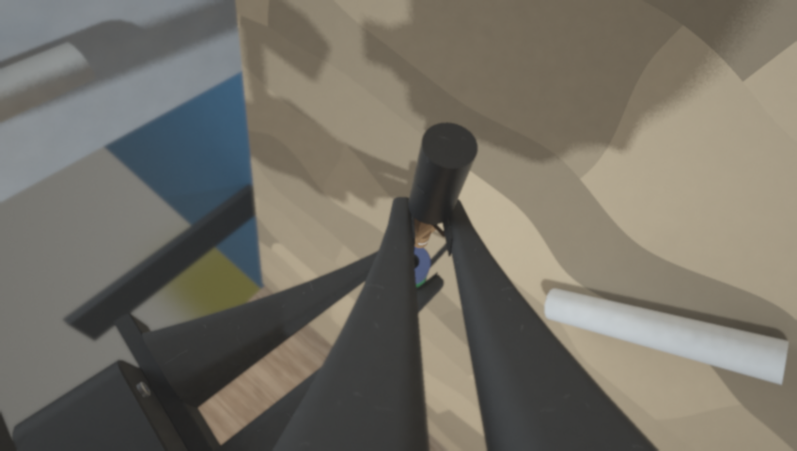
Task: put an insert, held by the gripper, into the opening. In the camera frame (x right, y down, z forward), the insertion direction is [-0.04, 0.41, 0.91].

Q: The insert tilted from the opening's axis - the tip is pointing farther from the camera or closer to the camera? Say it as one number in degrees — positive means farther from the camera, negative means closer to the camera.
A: -3

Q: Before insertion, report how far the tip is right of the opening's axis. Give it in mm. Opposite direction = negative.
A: 1.4

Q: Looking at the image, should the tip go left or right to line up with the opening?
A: left

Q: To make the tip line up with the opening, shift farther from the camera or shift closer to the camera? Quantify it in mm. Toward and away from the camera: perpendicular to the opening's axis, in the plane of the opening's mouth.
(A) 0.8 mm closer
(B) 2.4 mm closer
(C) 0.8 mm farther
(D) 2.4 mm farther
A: A
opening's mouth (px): [411, 261]
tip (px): [419, 240]
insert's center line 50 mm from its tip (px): [445, 159]
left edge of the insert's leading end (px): [410, 238]
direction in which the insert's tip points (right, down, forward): [-0.09, 0.45, 0.89]
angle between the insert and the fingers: 60 deg
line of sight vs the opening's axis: 20 deg
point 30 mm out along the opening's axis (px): [417, 232]
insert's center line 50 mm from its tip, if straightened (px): [436, 166]
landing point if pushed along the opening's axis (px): [414, 260]
